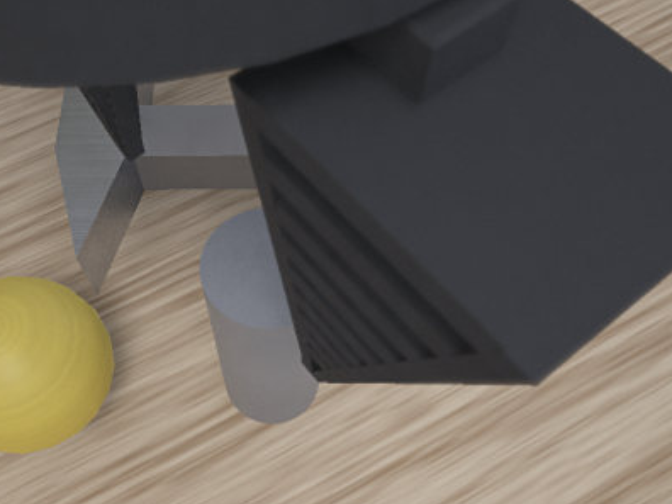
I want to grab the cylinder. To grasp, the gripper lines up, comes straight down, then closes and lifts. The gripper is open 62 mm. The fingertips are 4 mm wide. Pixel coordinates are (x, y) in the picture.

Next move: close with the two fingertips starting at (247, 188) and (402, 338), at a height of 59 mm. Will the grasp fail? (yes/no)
yes
